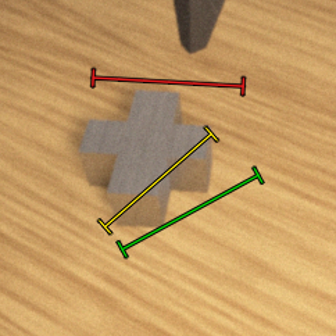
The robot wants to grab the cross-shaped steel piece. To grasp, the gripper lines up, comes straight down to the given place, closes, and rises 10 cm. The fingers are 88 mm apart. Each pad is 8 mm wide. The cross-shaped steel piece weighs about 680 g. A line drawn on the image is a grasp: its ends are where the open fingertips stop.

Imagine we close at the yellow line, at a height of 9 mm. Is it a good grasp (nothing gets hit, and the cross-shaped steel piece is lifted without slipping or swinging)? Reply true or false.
true
